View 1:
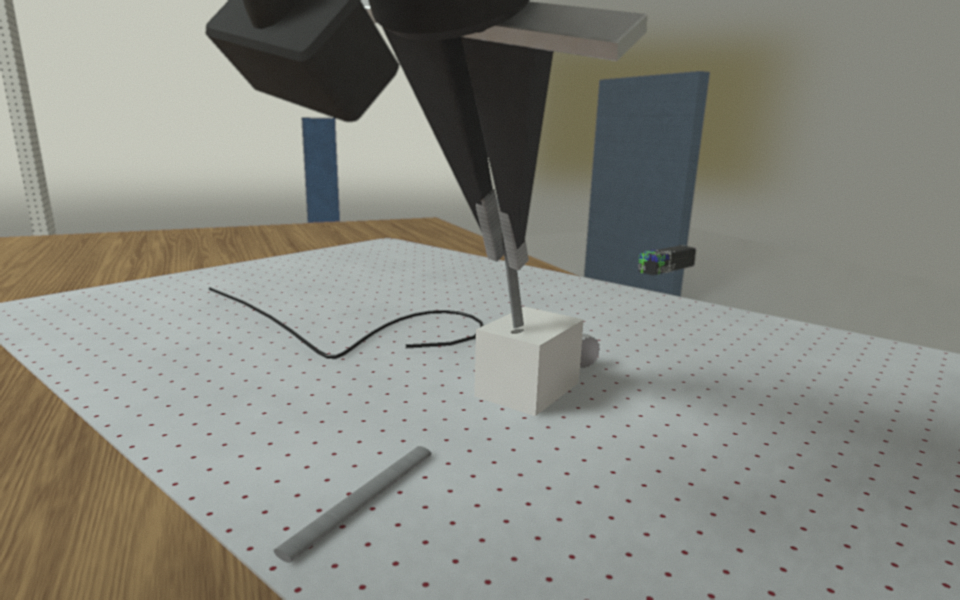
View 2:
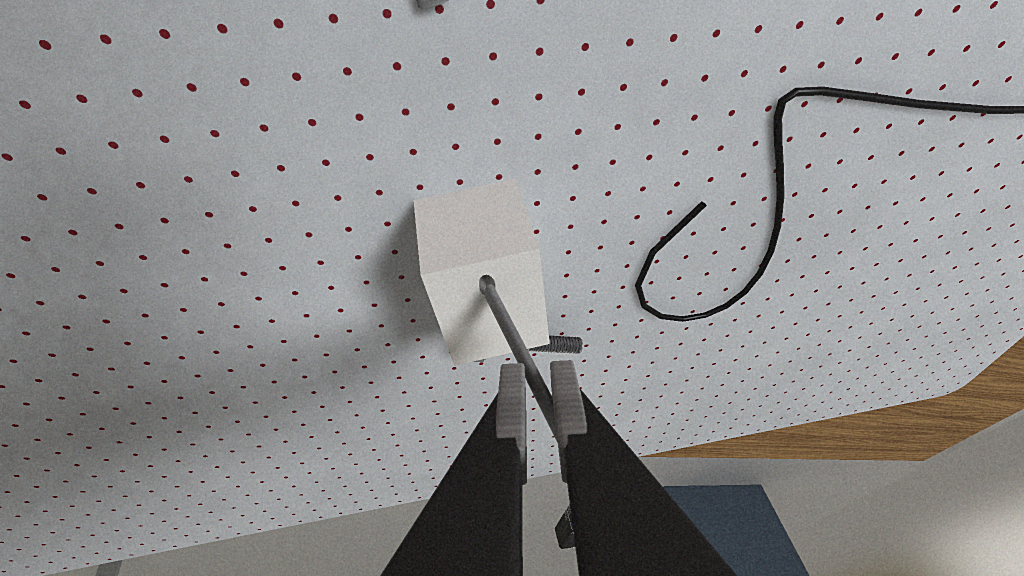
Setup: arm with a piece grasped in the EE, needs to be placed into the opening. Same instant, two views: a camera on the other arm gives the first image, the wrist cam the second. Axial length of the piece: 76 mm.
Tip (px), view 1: (518, 326)
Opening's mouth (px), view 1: (517, 331)
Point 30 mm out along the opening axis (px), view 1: (520, 272)
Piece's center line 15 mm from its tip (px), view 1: (514, 296)
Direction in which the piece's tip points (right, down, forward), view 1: [0.13, 0.97, 0.18]
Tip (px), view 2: (490, 293)
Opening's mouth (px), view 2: (487, 285)
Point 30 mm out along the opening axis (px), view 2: (504, 365)
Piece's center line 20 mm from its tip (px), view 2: (514, 340)
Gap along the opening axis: 1.9 mm
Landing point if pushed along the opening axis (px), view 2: (489, 289)
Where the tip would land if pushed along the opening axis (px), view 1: (518, 330)
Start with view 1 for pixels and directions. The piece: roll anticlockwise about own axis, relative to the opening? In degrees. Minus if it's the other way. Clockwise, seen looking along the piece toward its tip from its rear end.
-3
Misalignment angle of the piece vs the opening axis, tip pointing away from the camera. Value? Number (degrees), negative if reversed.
-6
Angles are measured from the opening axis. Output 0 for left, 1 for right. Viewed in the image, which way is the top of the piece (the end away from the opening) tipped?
0
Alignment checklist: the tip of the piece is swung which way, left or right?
right
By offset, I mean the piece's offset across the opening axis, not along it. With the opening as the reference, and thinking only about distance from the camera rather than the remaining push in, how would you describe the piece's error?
Further from the camera than the target
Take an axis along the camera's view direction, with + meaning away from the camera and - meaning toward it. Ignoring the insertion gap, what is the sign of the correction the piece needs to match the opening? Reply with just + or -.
-
